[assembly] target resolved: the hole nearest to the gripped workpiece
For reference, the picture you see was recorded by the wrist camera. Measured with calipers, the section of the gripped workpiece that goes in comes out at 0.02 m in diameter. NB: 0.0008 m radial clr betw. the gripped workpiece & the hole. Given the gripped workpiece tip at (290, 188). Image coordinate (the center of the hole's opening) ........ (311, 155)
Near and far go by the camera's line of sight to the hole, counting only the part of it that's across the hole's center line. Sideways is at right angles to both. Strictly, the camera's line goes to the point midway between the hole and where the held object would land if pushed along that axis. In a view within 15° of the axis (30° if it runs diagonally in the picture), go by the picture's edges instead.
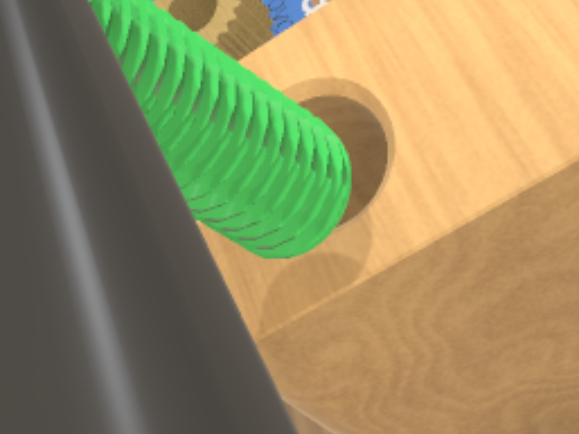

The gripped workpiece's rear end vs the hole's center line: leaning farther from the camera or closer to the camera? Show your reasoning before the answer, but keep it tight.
If it were straight, the gripped workpiece would be seen about 38° from end-on
It's seen about 41° from end-on
Its rear end leans 41 - 38 = 3° farther from the camera, so its tip points closer to the camera
Answer: farther

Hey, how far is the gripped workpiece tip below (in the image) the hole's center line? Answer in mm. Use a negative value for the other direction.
5.4

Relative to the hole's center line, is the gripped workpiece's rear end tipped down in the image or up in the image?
down

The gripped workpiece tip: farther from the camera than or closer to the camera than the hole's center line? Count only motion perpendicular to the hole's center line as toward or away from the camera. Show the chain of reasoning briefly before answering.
Tip at (290, 188), hole at (311, 155)
Gap along the axis ≈ 11.2 mm
Pushed straight in, it lands at (330, 223)
Its miss has a component of 59.7 px closer to the camera
Scale that way ≈ 6.1 px/mm
Offset = 59.7 / 6.1 = 9.8 mm
Answer: closer
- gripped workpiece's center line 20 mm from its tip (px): (196, 128)
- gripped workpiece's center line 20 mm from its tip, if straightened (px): (210, 119)
